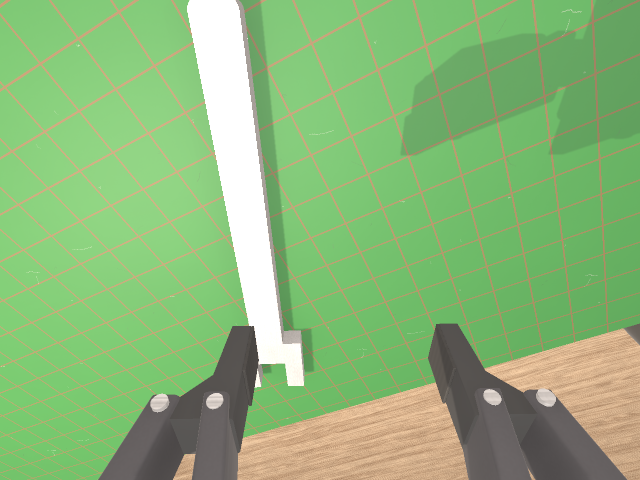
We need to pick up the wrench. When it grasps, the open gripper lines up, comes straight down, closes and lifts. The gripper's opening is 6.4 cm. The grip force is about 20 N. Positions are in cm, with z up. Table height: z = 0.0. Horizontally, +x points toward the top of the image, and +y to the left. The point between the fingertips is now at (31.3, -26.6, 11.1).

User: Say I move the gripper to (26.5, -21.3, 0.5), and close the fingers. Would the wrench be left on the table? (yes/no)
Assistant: no

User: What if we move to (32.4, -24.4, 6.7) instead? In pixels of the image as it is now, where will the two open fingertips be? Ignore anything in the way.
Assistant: (219, 251) and (361, 249)

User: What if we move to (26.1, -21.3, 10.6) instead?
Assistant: (152, 414) and (294, 412)

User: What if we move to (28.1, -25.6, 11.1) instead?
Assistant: (239, 396) and (394, 394)
